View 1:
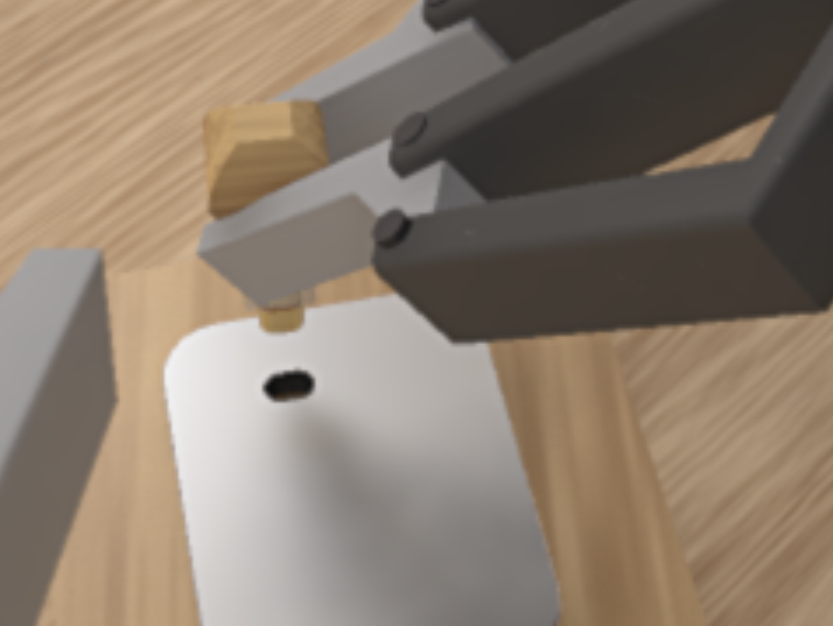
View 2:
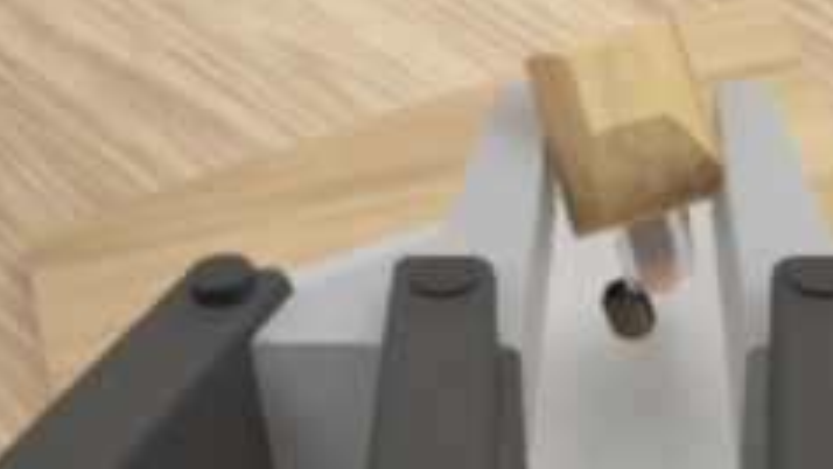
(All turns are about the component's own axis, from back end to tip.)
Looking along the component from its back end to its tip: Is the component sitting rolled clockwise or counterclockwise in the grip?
counterclockwise
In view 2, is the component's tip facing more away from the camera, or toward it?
away
